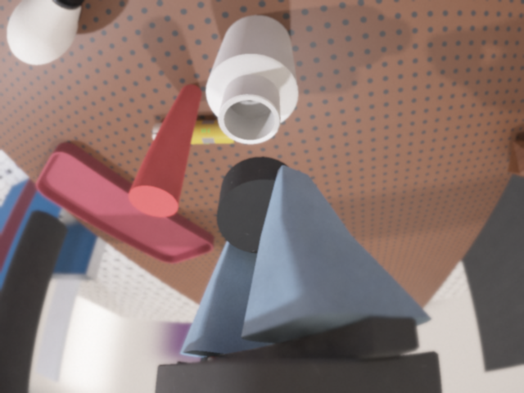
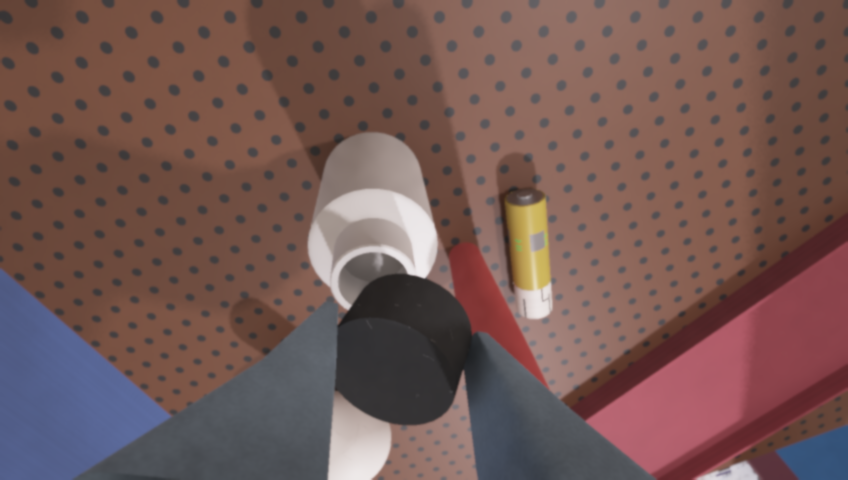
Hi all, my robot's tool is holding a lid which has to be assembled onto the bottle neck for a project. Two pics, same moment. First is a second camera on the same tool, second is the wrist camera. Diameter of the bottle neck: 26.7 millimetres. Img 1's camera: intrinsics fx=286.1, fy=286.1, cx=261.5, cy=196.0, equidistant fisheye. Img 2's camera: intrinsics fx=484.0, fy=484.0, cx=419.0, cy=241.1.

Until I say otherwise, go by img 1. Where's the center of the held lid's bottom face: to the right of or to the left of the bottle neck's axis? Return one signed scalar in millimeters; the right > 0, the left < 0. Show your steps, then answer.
Leading end at [260, 192], bottle neck at [249, 121]
Gap along the axis ≈ 30.1 mm
Pushed straight on, it lands at [262, 140]
Its miss has a component of 14.4 px to the right
Scale that way ≈ 2.29 px/mm
Offset = 14.4 / 2.29 = 6.3 mm
Answer: 6.3

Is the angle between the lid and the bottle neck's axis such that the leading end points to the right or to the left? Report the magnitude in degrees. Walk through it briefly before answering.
Leading end at [260, 192]
10 mm back along its center line: [261, 207]
If it were straight, that would be at [259, 214]
The difference has a component of 1.2 px to the right
At about 2.82 px/mm, that's 1.2 / 2.82 = 0.4 mm
Its rear end leans asin(0.4 / 10) = 2° that way, so its leading end points to the left
Answer: Left, 2°

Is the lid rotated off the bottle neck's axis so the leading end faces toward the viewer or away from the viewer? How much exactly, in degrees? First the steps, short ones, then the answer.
Leading end at [260, 192]
10 mm back along its center line: [261, 207]
If it were straight, that would be at [259, 214]
The difference has a component of 5.8 px toward the viewer
At about 1.6 px/mm, that's 5.8 / 1.6 = 3.6 mm
Its rear end leans asin(3.6 / 10) = 21° that way, so its leading end points away from the viewer
Answer: Away, 21°

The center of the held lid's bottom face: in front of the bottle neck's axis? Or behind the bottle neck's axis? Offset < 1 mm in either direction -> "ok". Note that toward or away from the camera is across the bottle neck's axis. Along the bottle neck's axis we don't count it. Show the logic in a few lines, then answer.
Img 1: leading end at [260, 192], bottle neck at [249, 121]
Img 2: leading end at [411, 325], bottle neck at [373, 282]
Let g be the gap along the axis, d the offset away from img 1's camera, and s the offset to the right in img 1
s ≈ 6.3 mm
In img 1 it looks 26.2 mm out along the axis: 0.61 g + 0.79 d - 0.03 s = 26.2
In img 2 it looks 9.3 mm across the axis (right is positive): 0.99 d - 0.13 s = 9.3
Solving: g = 30.0 mm, d = 10.2 mm
Answer: Behind
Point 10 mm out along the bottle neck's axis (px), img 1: [247, 136]
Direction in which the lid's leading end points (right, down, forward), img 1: [-0.04, -0.53, 0.85]
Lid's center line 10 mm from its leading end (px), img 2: [399, 351]
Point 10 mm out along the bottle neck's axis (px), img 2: [374, 302]
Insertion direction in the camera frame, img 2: [-0.09, -0.49, 0.87]
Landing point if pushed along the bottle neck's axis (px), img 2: [404, 261]

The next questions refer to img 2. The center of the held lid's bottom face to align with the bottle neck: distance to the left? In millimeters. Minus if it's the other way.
9.7
